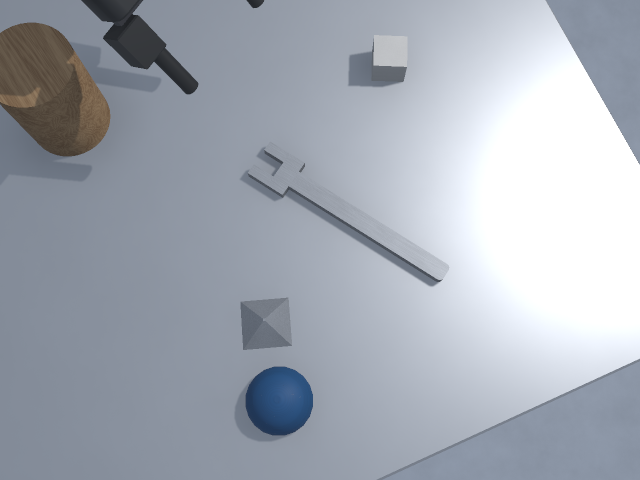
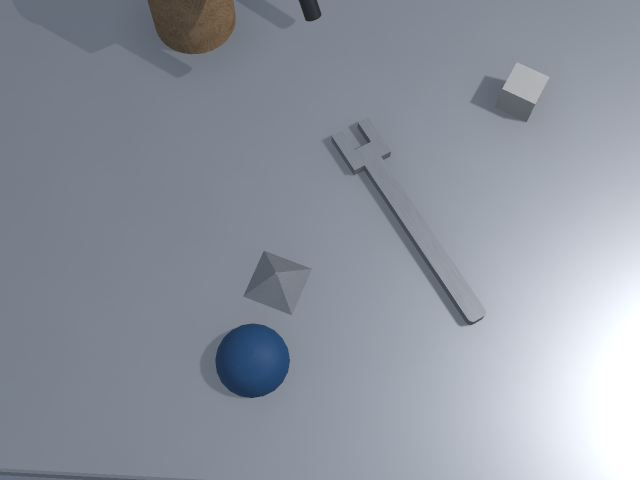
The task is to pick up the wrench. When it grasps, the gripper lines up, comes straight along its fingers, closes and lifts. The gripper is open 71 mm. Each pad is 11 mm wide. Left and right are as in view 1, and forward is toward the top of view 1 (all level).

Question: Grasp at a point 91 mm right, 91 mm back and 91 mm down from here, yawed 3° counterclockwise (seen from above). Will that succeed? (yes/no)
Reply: no
